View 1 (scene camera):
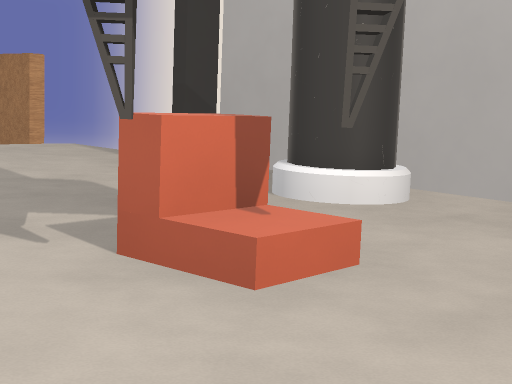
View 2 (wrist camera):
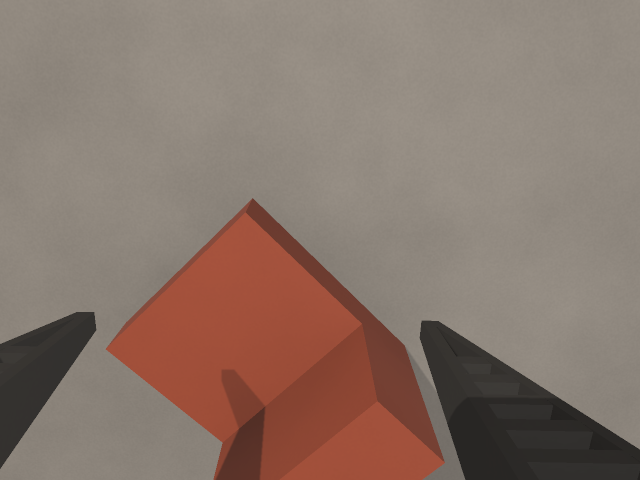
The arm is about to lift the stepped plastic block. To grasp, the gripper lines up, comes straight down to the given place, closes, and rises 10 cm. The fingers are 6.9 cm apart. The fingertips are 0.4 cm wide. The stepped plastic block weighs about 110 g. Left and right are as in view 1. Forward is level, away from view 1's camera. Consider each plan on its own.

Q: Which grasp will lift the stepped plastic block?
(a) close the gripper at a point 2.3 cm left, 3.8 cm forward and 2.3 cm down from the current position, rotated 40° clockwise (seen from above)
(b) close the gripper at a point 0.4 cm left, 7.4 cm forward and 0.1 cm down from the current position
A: (a)
